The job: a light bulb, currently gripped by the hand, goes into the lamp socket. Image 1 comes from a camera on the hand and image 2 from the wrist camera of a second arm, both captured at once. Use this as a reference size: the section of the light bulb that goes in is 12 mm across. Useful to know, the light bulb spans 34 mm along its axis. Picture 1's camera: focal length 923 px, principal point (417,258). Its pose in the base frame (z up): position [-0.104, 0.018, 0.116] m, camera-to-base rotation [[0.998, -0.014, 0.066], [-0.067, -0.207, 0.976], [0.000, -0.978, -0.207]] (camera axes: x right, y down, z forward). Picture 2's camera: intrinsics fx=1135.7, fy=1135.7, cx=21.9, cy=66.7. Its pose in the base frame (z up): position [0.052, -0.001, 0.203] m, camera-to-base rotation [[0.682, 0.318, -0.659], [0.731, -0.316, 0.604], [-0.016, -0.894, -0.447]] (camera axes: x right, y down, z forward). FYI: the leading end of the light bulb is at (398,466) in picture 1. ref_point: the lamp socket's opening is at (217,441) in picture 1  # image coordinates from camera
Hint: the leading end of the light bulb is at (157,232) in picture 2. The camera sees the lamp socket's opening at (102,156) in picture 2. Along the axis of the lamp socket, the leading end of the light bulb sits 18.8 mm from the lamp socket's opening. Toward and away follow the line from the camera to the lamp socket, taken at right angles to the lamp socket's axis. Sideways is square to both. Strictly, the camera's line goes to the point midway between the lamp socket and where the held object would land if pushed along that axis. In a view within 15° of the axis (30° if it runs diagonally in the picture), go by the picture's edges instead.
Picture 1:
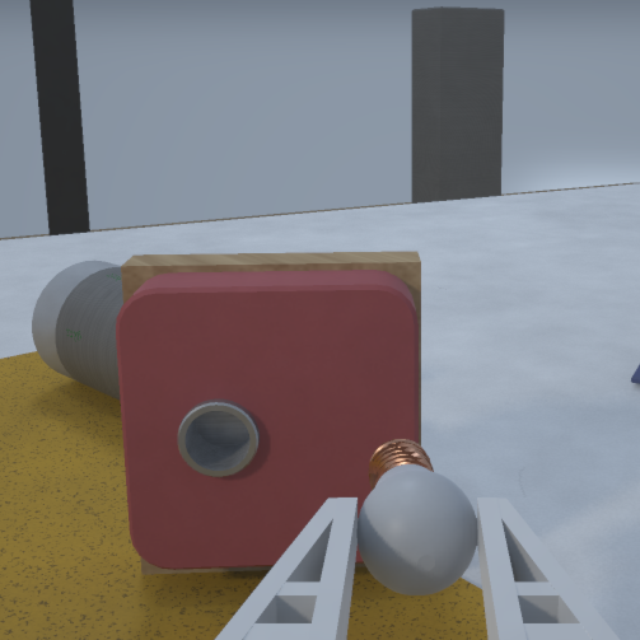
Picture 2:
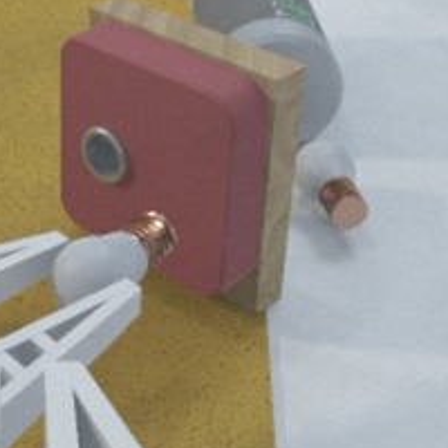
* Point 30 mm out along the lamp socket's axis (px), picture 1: (192,509)
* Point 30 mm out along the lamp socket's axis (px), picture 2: (23,198)
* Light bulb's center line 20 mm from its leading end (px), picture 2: (106,270)
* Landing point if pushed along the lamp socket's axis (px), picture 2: (206,203)
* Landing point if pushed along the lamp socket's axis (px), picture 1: (394,428)

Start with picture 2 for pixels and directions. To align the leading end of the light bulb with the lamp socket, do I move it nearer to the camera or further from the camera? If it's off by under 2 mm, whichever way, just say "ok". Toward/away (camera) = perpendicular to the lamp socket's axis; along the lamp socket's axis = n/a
Further

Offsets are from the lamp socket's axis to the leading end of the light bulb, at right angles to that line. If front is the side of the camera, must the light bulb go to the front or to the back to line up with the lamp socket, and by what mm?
To the back, 27.4 mm.

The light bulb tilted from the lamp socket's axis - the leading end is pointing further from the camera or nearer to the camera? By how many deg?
3° further

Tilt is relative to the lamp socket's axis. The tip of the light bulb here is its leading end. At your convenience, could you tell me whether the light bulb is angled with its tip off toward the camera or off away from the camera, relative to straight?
Away

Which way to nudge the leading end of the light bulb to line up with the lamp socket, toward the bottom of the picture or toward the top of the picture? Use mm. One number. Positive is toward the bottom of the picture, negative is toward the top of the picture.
-24.2

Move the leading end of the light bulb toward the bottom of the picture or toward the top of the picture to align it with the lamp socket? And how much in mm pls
24.2 mm up

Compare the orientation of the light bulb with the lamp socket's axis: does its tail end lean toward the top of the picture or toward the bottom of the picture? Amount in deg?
3° down

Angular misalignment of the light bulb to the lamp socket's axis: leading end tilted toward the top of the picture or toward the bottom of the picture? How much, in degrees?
3° up
